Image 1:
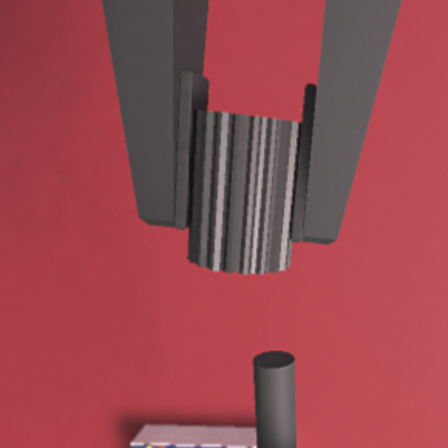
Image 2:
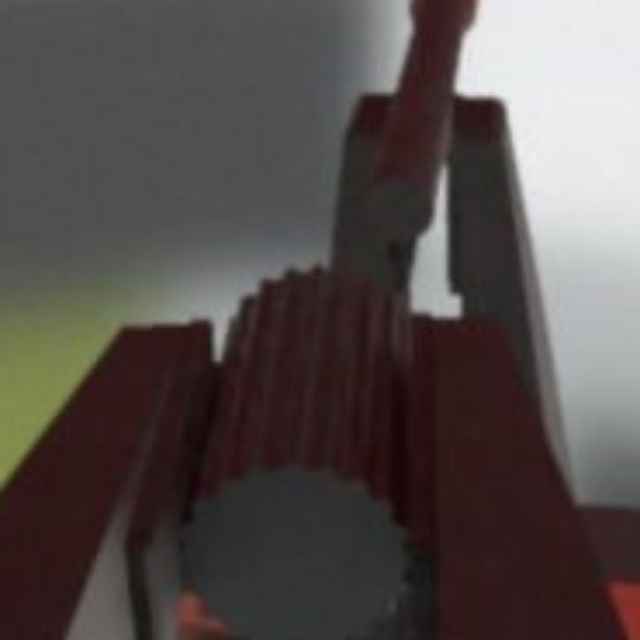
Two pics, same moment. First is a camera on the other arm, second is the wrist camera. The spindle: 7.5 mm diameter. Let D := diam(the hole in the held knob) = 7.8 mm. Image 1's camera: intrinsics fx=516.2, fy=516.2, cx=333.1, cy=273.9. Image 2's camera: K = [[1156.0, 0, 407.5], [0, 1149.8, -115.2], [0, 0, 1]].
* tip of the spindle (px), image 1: [273, 359]
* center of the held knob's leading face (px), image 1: [239, 261]
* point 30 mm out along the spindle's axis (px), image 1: [268, 189]
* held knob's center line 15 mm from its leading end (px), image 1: [246, 168]
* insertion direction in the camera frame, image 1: [0.00, 0.96, 0.27]
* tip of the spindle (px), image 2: [399, 211]
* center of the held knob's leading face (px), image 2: [320, 345]
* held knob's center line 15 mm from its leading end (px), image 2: [304, 474]
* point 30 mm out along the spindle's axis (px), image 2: [351, 427]
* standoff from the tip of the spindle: 18.6 mm
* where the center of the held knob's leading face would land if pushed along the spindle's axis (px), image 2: [353, 224]
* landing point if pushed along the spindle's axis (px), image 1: [245, 363]
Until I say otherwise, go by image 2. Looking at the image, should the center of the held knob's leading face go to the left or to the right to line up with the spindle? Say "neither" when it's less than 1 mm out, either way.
right
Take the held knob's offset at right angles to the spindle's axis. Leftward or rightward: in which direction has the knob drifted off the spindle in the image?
Leftward
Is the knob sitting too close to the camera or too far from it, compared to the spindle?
Too far
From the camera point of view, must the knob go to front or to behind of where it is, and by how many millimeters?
To front, 3.0 mm
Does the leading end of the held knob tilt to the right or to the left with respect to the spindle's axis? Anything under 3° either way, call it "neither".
left
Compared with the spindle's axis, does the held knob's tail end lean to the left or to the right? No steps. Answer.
right
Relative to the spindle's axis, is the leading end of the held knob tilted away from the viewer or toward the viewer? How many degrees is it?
3.2° away
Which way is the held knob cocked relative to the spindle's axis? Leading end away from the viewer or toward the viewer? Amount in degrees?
3.2° away
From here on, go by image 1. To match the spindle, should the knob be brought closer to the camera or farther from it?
Farther
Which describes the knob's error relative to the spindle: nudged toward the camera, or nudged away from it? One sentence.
It's nudged toward the camera.
